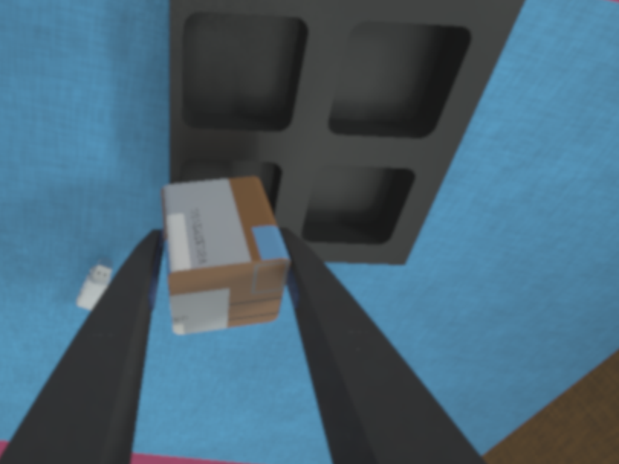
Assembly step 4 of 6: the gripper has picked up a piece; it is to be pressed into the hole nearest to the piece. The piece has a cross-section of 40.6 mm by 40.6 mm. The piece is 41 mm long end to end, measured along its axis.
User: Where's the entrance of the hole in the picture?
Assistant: [228, 202]

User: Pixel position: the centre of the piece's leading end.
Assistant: [210, 215]

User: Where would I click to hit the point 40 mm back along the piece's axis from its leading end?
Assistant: [227, 297]

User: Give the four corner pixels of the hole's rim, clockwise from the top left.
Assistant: [180, 158], [284, 162], [269, 240], [178, 237]

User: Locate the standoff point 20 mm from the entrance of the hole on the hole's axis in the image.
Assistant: [230, 230]

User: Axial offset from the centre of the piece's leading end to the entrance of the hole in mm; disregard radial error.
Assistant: 13.3 mm

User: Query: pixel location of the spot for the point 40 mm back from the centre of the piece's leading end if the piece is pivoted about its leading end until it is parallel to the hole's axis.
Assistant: [212, 288]

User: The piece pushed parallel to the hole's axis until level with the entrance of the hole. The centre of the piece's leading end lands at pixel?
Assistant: [210, 197]

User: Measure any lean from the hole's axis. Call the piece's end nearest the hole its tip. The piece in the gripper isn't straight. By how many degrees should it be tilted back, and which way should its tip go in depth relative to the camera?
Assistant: 9°, tip away from the camera

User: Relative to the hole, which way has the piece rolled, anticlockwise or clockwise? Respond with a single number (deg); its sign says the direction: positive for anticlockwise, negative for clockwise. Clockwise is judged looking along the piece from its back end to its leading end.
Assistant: 4

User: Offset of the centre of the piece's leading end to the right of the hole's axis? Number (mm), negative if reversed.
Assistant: -8.2

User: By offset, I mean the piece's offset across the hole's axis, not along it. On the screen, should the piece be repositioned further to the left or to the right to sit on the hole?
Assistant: It should be repositioned further to the right.

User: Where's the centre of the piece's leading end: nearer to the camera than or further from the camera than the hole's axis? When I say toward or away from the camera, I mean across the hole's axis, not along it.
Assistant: nearer

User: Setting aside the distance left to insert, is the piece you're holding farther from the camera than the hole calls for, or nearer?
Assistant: Nearer

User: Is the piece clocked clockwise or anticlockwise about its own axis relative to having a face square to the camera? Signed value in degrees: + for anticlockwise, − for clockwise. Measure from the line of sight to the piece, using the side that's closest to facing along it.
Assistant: -8

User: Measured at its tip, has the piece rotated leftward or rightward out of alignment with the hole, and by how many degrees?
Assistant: Leftward, 7°

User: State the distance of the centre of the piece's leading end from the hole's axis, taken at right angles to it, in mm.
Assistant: 8.9 mm
